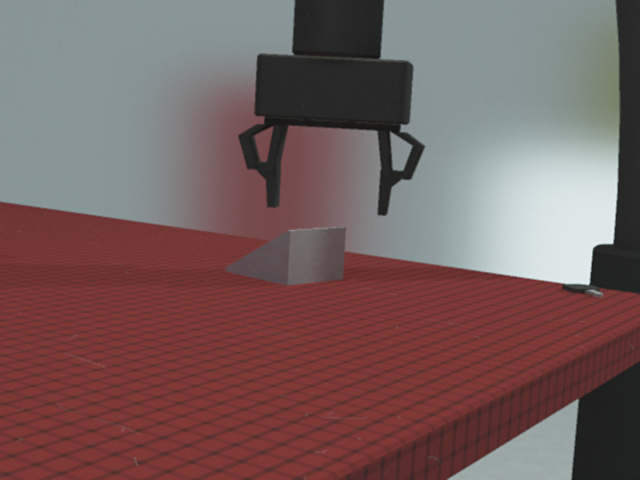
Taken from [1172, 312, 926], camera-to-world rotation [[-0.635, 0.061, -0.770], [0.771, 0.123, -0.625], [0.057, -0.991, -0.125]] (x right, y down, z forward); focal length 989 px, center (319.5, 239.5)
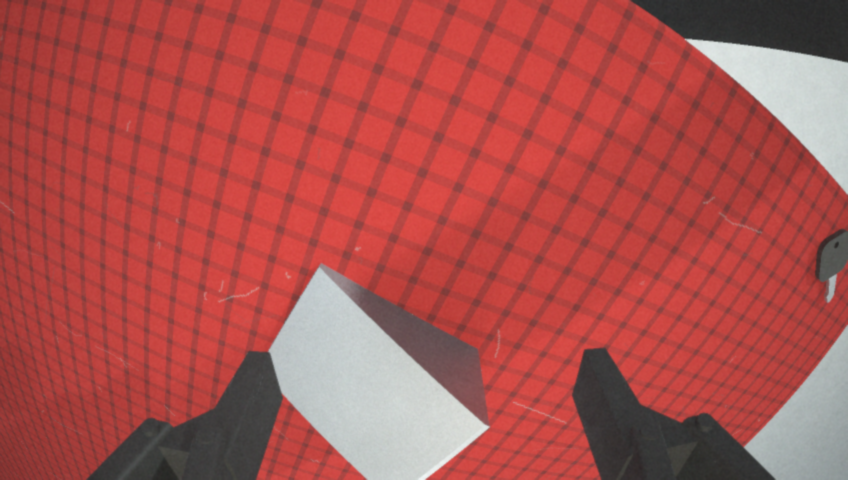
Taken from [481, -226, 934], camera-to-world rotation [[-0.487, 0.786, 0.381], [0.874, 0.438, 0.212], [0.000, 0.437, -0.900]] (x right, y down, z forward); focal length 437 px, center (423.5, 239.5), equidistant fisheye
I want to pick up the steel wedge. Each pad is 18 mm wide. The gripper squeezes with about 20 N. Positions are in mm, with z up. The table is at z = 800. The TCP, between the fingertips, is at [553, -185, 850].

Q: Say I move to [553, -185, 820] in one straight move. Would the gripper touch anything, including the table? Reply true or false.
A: false
